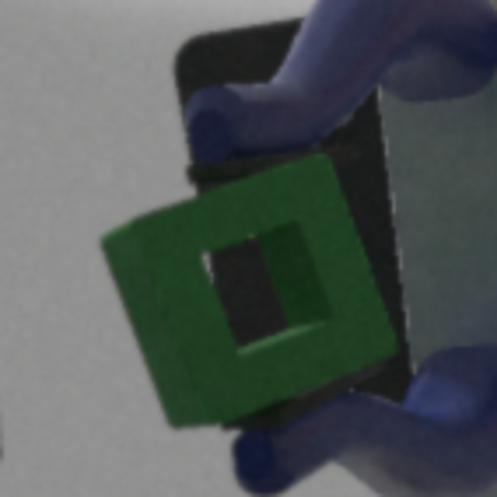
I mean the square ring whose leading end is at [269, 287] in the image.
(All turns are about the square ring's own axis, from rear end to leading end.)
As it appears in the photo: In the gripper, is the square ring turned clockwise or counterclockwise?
counterclockwise

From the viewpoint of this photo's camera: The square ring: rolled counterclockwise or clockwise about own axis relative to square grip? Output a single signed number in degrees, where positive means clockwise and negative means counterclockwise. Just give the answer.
-11
